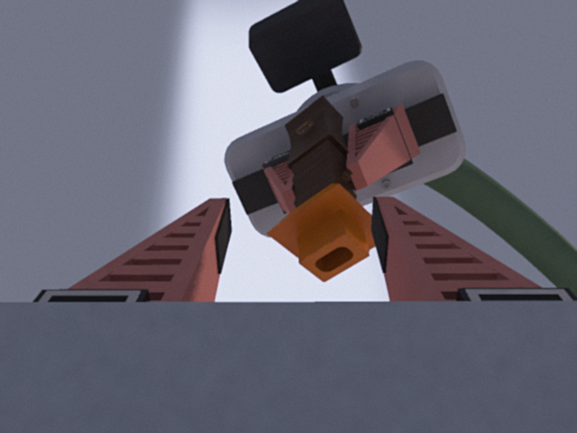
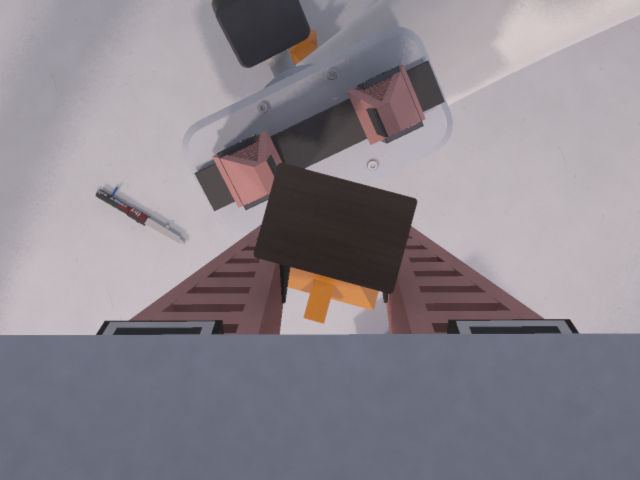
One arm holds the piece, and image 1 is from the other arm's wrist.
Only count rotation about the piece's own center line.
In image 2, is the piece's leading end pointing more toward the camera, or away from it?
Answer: away

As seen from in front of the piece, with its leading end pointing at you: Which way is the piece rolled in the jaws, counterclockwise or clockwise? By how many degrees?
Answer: counterclockwise, 15°

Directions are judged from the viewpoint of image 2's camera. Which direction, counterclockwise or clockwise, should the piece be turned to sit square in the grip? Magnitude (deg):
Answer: counterclockwise, 15°

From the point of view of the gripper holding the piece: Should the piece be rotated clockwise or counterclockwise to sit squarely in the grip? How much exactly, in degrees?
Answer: counterclockwise, 15°
